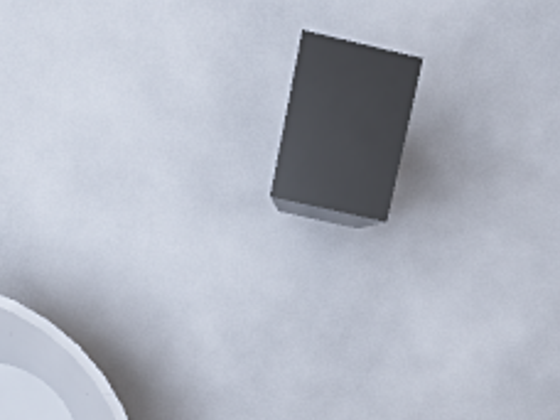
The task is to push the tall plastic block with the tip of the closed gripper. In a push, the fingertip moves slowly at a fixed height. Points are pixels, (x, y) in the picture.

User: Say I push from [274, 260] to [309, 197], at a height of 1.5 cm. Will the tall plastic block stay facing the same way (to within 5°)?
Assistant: Yes

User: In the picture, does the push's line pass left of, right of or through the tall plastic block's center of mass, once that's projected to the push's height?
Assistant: Through it

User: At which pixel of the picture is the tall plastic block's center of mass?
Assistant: [335, 150]

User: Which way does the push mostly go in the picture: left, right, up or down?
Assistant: up
